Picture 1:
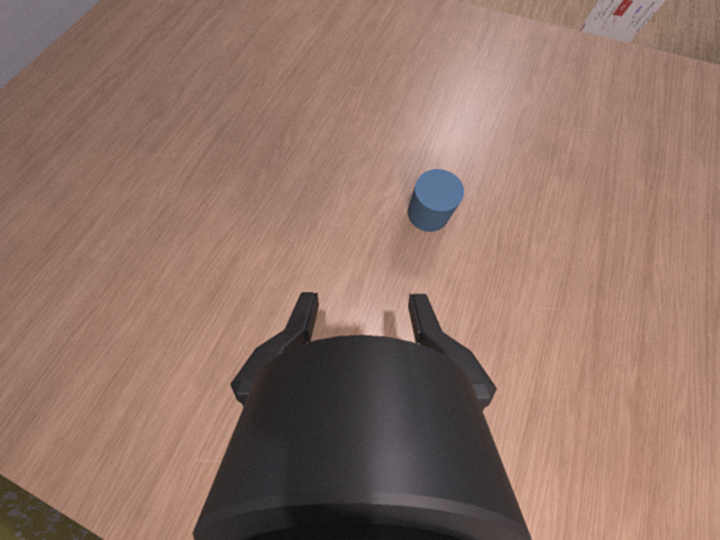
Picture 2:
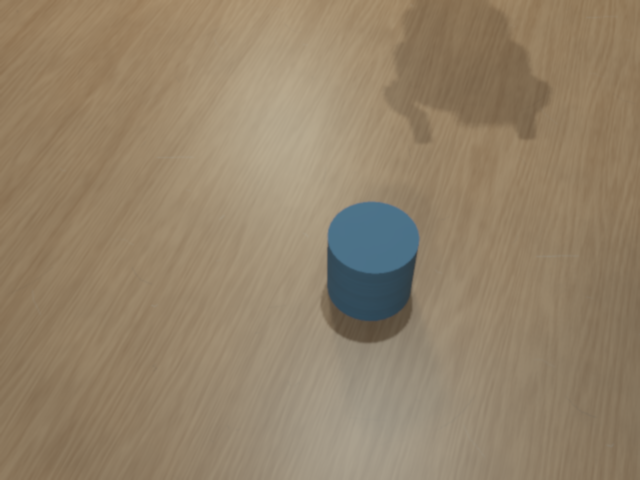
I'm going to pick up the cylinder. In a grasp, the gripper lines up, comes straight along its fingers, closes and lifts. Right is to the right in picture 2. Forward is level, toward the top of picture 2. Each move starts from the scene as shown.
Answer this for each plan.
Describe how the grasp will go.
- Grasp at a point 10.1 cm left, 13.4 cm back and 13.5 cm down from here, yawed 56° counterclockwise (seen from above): A finger catches its edge, and pushes it aside.
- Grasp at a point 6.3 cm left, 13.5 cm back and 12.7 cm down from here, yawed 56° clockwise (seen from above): It slips out as the fingers close.
